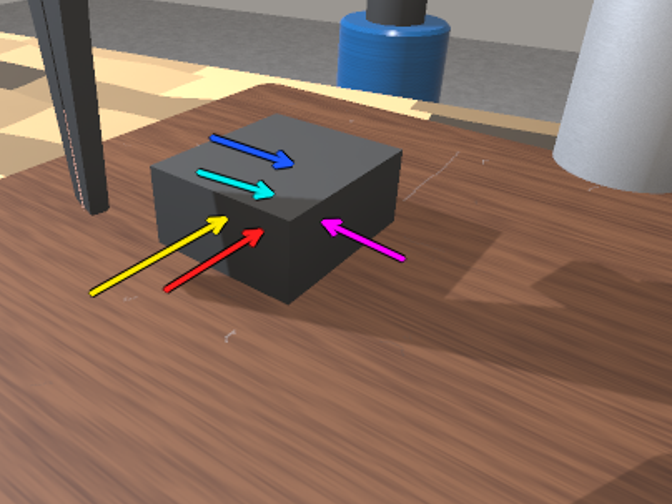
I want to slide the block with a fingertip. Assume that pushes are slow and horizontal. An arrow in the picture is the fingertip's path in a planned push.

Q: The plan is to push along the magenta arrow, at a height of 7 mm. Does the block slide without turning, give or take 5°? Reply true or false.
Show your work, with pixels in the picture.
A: The push goes from (402, 258) to (324, 222).
In the picture, it goes mostly left.
The center of mass is at (281, 195). Projected to the push's height, it's at (281, 216).
The push's line passes above the center of mass.
Pushing left, above the center of mass, turns it counterclockwise.
Answer: false
